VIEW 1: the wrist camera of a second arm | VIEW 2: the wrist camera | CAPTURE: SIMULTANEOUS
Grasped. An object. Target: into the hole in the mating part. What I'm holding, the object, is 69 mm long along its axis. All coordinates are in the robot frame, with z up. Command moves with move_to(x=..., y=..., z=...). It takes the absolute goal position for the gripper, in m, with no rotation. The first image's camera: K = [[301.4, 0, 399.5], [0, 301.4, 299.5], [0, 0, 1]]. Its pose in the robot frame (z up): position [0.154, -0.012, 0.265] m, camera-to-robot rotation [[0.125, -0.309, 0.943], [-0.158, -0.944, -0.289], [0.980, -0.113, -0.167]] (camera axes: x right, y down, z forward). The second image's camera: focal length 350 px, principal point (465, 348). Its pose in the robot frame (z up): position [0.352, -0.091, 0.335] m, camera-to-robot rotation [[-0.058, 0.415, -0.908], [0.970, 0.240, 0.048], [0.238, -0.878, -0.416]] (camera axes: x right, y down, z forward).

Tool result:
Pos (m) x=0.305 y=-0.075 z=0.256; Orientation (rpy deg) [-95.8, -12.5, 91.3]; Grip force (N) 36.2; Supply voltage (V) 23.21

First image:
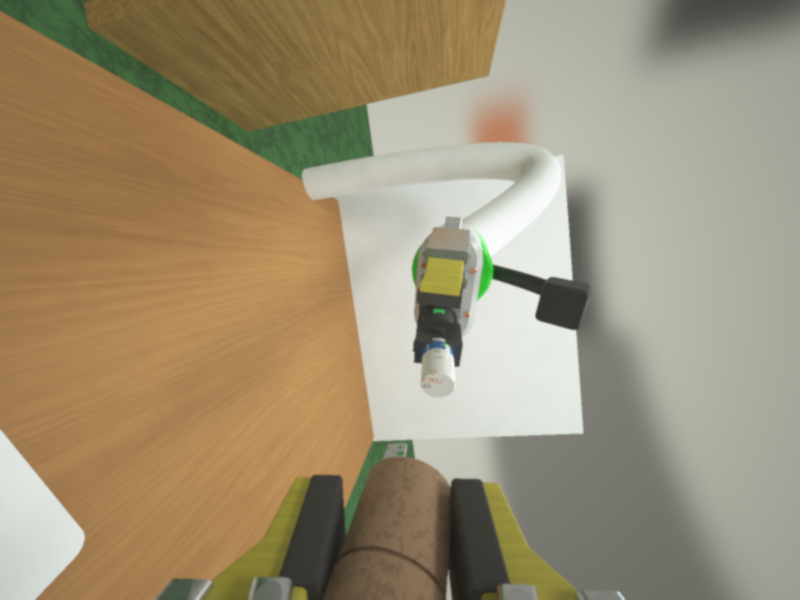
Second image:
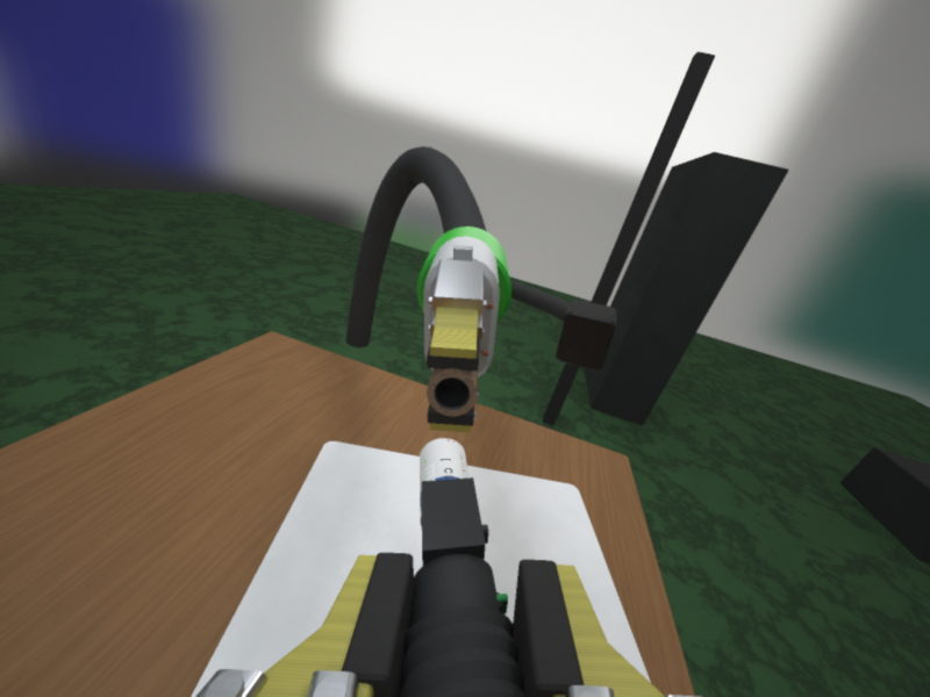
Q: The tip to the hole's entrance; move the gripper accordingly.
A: move_to(x=0.256, y=-0.075, z=0.249)
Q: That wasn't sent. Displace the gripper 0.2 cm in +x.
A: move_to(x=0.307, y=-0.075, z=0.256)
